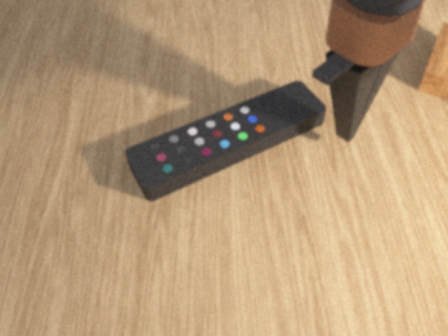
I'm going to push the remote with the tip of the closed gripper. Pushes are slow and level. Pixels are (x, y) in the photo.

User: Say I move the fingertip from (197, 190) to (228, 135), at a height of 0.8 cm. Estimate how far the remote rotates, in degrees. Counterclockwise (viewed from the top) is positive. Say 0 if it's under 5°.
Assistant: -14
